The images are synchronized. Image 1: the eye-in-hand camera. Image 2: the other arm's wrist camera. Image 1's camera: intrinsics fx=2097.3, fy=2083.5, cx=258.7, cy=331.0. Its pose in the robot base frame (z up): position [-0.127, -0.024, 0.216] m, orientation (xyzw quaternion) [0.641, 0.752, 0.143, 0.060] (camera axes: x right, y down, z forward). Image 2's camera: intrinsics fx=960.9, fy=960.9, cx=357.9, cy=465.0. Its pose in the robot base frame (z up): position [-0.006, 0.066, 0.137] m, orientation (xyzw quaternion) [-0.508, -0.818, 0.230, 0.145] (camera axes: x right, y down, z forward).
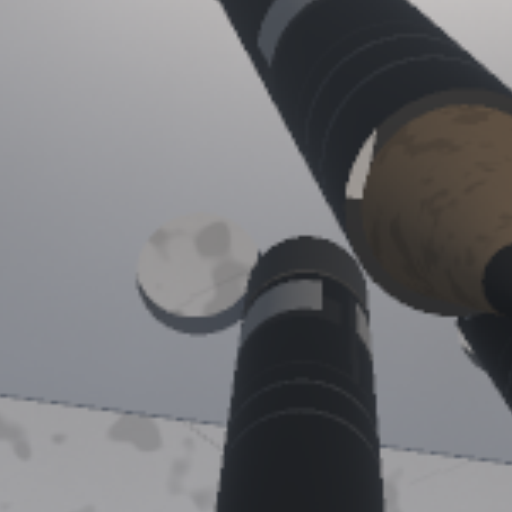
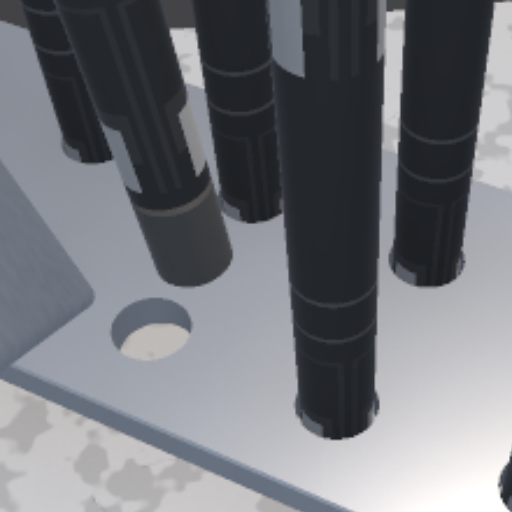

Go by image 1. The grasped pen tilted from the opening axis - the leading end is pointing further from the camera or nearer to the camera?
further
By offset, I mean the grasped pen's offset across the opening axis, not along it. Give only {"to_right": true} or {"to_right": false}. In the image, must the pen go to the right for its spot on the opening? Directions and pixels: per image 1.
{"to_right": false}
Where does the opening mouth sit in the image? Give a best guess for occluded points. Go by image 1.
(200, 274)
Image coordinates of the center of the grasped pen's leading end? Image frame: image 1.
(306, 291)
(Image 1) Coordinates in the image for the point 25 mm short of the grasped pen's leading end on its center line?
(304, 373)
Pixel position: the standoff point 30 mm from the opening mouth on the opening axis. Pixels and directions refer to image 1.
(224, 371)
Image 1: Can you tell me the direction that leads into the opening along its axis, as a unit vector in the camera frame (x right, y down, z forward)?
[-0.09, -0.29, 0.95]
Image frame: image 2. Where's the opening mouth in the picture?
(151, 328)
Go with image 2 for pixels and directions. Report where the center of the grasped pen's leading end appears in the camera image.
(196, 264)
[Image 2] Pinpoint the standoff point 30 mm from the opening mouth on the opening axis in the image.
(107, 173)
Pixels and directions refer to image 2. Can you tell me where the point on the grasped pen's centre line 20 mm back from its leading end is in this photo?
(155, 142)
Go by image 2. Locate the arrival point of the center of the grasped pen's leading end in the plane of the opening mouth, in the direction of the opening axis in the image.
(209, 330)
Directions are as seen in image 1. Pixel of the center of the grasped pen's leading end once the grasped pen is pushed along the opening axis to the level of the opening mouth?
(289, 251)
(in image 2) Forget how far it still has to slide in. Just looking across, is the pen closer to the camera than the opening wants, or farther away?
closer
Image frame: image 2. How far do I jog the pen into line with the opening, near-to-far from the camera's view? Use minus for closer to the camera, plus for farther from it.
+3 mm
